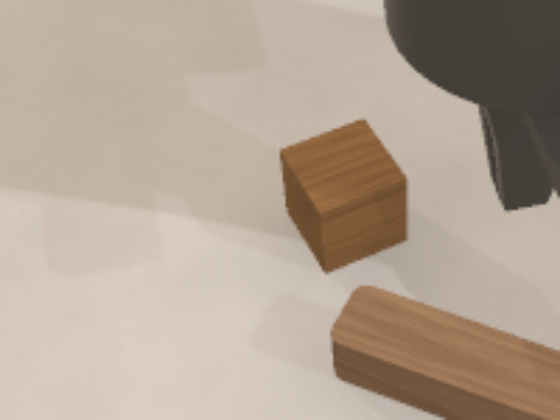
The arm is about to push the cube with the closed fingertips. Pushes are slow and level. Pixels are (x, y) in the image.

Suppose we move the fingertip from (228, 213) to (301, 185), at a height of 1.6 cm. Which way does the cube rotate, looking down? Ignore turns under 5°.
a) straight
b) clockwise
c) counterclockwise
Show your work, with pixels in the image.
In the image, it goes mostly right.
The center of mass is at (344, 196). Projected to the push's height, it's at (344, 189).
The push's line passes above the center of mass.
Pushing right, above the center of mass, turns it clockwise.
Answer: b
